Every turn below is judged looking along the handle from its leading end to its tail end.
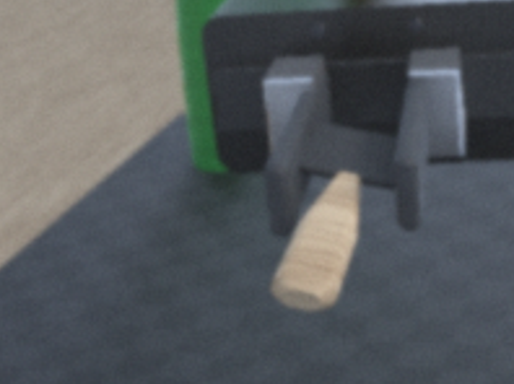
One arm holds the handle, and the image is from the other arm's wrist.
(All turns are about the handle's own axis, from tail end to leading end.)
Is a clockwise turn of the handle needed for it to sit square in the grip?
no
